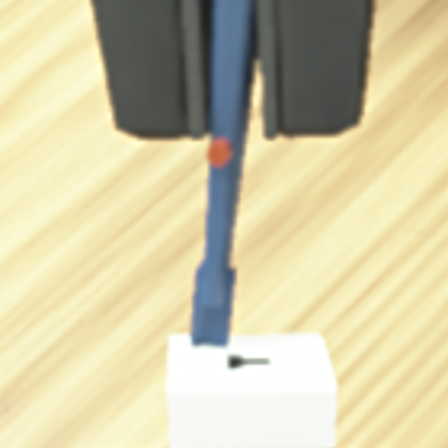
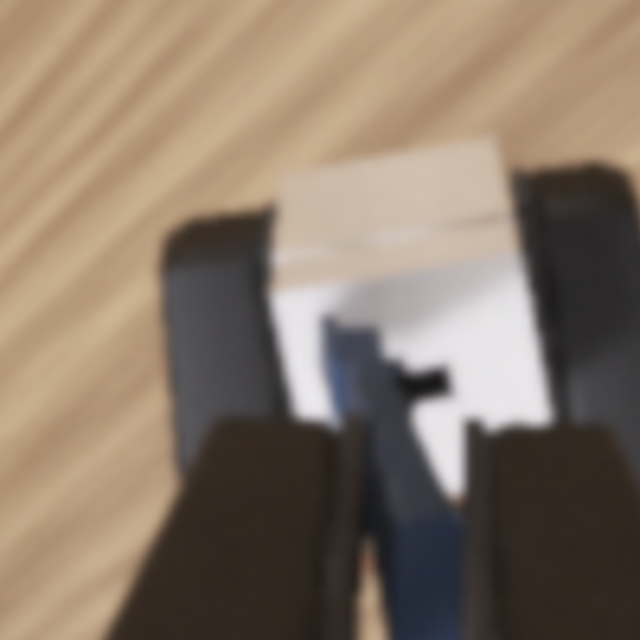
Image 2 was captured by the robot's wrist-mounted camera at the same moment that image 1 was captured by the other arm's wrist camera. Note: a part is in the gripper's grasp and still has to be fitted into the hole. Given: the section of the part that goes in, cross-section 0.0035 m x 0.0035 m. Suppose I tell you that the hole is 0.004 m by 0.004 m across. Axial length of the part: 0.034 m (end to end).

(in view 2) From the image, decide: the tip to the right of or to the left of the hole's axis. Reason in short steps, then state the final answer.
Tip at (347, 339), hole at (418, 386)
Gap along the axis ≈ 0.3 mm
Pushed straight in, it lands at (347, 336)
Its miss has a component of 67.4 px to the left
Scale that way ≈ 16.88 px/mm
Offset = 67.4 / 16.88 = 4.0 mm
Final answer: Left
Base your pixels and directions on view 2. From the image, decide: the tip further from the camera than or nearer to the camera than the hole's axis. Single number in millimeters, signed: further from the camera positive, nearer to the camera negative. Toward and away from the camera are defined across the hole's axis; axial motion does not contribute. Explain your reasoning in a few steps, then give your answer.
View 2: tip at (347, 339), hole at (418, 386)
View 1: tip at (210, 344), hole at (248, 361)
Let g be the gap along the axis, d the offset away from view 2's camera, and s the offset to the right in view 2
s ≈ -4.0 mm
In view 2 it looks -3.2 mm out along the axis: 0.39 g + 0.92 d + 0.03 s = -3.2
In view 1 it looks 1.6 mm out along the axis: 0.94 g - 0.35 d - 0.03 s = 1.6
Solving: g = 0.3 mm, d = -3.5 mm
Final answer: -3.5
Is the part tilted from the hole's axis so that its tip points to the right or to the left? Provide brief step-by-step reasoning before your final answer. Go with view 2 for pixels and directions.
Tip at (347, 339)
30 mm back along its center line: (417, 571)
If it were straight, that would be at (353, 574)
The difference has a component of 64.0 px to the right
At about 21.09 px/mm, that's 64.0 / 21.09 = 3.0 mm
Its tail end leans asin(3.0 / 30) = 6° that way, so its tip points to the left
Final answer: Left
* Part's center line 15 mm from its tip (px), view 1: (224, 186)
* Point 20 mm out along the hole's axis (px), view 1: (249, 139)
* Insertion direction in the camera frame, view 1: [0.00, 0.89, 0.45]
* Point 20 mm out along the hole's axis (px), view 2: (432, 536)
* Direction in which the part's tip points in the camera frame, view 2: [-0.17, -0.44, 0.88]
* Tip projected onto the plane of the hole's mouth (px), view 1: (210, 347)
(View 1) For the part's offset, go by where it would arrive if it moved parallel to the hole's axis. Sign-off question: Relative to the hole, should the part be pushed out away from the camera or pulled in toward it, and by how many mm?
In toward the camera, 3.8 mm
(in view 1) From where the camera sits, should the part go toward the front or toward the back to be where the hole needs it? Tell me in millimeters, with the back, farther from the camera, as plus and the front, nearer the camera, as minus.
-3.8 mm
